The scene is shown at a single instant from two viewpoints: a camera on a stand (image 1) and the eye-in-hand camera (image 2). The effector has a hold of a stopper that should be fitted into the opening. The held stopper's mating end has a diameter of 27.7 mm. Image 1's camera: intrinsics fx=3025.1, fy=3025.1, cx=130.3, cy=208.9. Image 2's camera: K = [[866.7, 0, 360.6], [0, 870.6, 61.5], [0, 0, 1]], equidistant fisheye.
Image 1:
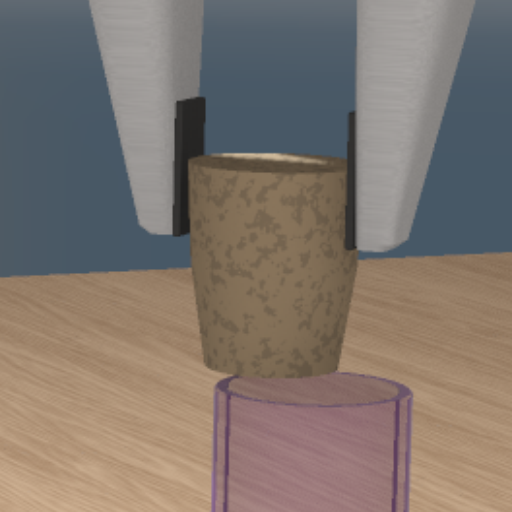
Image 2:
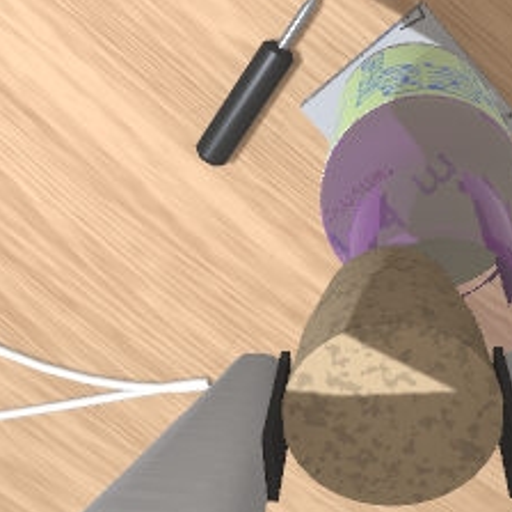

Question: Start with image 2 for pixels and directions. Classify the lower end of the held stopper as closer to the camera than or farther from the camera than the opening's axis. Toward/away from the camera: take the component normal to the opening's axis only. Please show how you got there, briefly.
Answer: Image 2: leading end at (391, 308), opening at (441, 315)
Image 1: leading end at (271, 365), opening at (313, 387)
Let g be the gap along the axis, d the offset away from image 2's camera, and s the offset to the right in image 2
s ≈ -8.4 mm
In image 2 it looks -2.3 mm out along the axis: 0.45 g + 0.89 d + 0.06 s = -2.3
In image 1 it looks 3.4 mm out along the axis: 0.98 g - 0.18 d - 0.05 s = 3.4
Solving: g = 2.4 mm, d = -3.3 mm
So: Closer
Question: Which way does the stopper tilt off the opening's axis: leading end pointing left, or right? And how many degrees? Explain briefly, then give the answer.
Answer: Leading end at (391, 308)
30 mm back along its center line: (392, 404)
If it were straight, that would be at (392, 404)
The difference has a component of 0.0 px left
At about 7.42 px/mm, that's 0.0 / 7.42 = 0.0 mm
Its tail end leans asin(0.0 / 30) = 0° that way
So: 0 degrees
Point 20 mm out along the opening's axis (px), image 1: (316, 268)
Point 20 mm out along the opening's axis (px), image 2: (449, 374)
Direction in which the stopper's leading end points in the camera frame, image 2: [0.02, -0.17, 0.98]
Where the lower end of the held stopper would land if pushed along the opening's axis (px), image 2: (391, 302)
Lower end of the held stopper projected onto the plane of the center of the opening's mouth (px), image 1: (270, 380)
